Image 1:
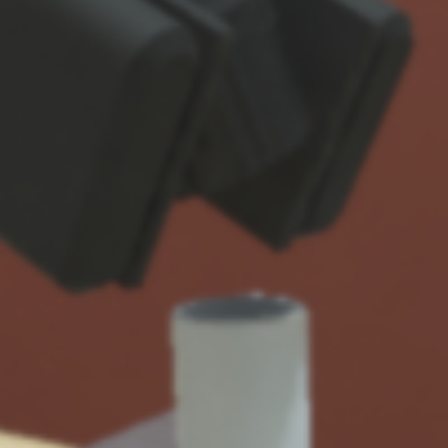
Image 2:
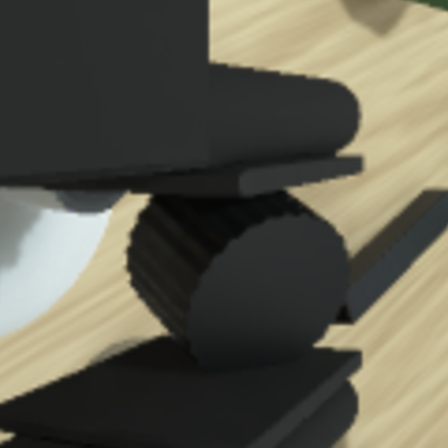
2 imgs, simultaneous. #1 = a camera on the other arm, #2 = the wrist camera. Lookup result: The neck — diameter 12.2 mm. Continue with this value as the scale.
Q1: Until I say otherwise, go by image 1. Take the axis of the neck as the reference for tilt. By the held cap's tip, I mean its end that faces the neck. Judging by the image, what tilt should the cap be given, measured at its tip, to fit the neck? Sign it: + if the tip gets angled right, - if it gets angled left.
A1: -19°

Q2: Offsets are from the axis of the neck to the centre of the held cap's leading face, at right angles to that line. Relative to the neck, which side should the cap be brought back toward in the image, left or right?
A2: Right

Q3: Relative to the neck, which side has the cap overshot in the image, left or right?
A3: Left

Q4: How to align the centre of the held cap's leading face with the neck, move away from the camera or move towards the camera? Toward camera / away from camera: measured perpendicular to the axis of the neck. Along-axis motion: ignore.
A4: Away

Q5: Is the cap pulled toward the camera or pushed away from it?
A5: pulled

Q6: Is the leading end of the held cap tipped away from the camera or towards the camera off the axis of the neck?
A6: Away

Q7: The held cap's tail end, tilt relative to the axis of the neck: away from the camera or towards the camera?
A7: Towards
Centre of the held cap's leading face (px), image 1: (213, 156)
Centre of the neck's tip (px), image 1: (238, 308)
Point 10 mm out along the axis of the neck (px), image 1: (235, 199)
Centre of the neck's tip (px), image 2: (92, 159)
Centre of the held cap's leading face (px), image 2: (205, 240)
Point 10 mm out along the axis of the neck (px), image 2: (145, 162)
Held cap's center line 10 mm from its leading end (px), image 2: (258, 288)
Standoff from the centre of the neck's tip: 14.9 mm
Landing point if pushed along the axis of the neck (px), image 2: (121, 227)
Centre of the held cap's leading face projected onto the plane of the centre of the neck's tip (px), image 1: (220, 328)

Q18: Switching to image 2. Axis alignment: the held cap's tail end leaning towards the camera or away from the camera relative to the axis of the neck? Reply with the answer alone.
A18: Towards

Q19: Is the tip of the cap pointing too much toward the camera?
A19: No
